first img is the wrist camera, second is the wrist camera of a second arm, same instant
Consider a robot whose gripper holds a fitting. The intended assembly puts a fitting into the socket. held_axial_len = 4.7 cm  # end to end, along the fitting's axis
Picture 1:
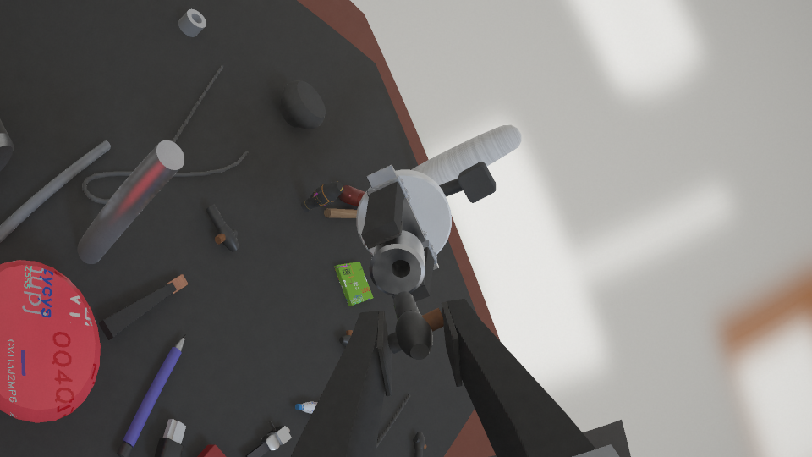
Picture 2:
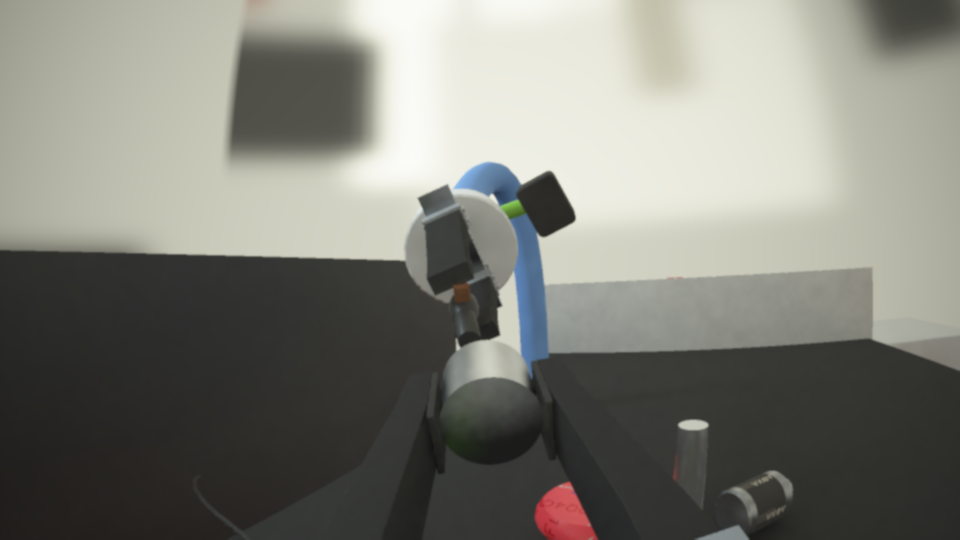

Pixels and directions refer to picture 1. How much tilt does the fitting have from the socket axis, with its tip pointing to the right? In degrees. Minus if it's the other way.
-9
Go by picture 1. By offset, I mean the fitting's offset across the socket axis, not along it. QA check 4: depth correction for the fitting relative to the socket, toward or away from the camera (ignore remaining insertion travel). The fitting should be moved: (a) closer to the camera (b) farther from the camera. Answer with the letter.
a
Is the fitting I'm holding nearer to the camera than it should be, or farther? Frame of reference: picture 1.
It's farther than it should be.
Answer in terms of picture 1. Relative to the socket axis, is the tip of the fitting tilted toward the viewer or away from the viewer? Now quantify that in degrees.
2 degrees away
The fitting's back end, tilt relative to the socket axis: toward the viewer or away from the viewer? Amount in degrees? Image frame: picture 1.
2 degrees toward
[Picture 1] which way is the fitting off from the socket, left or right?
right
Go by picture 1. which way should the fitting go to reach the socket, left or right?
left
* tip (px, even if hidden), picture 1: [403, 300]
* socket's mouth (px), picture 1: [400, 268]
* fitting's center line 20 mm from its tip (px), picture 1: [409, 319]
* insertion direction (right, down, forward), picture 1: [0.03, -0.24, 0.97]
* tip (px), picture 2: [469, 341]
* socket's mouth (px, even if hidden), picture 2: [487, 370]
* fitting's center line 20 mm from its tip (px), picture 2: [465, 320]
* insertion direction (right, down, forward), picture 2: [0.04, 0.20, -0.98]
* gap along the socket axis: 30.9 mm
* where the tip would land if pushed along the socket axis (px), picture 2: [471, 371]
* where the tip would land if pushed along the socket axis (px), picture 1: [405, 277]
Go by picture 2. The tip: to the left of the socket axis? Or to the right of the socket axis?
left
